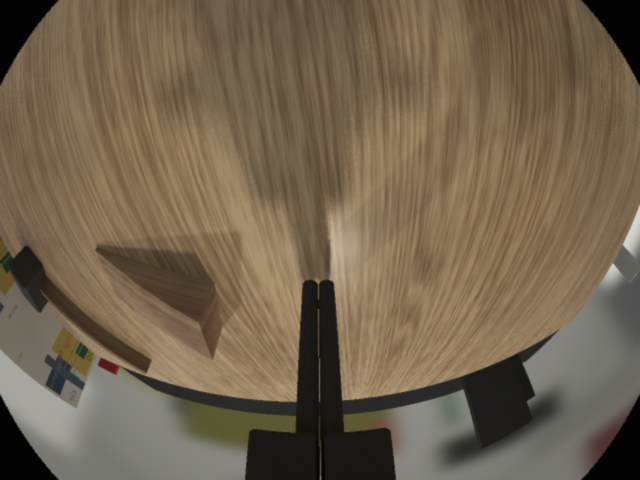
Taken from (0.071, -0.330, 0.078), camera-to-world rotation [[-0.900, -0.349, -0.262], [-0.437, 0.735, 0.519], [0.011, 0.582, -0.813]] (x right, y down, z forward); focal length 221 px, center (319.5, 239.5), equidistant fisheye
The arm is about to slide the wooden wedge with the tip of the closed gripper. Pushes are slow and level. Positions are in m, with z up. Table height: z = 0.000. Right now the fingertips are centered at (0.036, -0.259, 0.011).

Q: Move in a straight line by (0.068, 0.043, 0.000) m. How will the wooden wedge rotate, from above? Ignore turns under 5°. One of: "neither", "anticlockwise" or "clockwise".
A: anticlockwise

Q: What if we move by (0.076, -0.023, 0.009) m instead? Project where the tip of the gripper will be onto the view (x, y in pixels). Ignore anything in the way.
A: (153, 204)

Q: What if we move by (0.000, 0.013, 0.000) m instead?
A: (307, 310)

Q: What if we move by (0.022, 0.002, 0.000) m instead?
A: (272, 283)

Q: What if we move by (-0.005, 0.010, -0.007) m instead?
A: (318, 299)
